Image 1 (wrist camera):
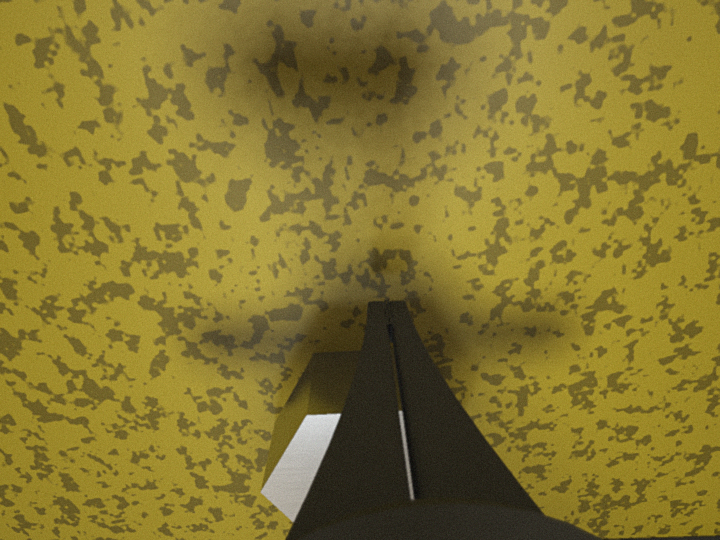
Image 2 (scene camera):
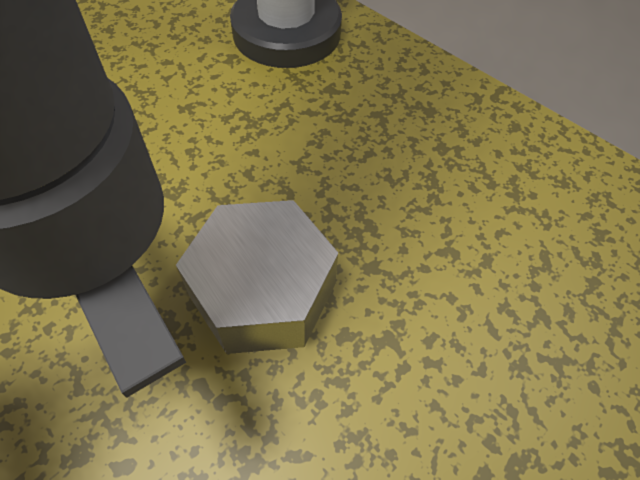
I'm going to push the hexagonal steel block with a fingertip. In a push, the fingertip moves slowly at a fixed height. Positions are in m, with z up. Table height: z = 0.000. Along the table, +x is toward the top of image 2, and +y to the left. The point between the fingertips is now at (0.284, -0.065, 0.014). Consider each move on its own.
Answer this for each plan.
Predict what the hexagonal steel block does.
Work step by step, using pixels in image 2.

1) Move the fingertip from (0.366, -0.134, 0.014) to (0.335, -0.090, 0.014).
Center of mass: (260, 275)
Path: (284, 206) to (207, 248)
Looking along the push, its line passes 0.035 m right of the center of mass.
Pushing on the right turns it counterclockwise.
Answer: It slides, and turns counterclockwise by about 25° (seen from above).

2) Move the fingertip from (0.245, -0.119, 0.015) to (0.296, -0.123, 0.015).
Center of mass: (260, 275)
Path: (243, 406) to (259, 309)
Looking along the push, its line passes 0.002 m right of the center of mass.
That leaves almost no lever to turn it.
Answer: It slides along with almost no turn.

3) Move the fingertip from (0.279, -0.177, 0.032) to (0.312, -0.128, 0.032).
Center of mass: (260, 275)
Path: (366, 327) to (268, 268)
The line of the push goes through the center of mass.
That leaves almost no lever to turn it.
Answer: It slides along with almost no turn.

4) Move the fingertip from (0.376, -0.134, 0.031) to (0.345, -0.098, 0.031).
Center of mass: (260, 275)
Path: (285, 175) to (217, 216)
Looking along the push, its line passes 0.039 m right of the center of mass.
Pushing on the right turns it counterclockwise.
Answer: It slides, and turns counterclockwise by about 15° (seen from above).

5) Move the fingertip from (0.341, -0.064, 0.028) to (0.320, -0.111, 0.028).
Center of mass: (260, 275)
Path: (157, 224) to (237, 257)
The line of the push goes through the center of mass.
That leaves almost no lever to turn it.
Answer: It slides along with almost no turn.
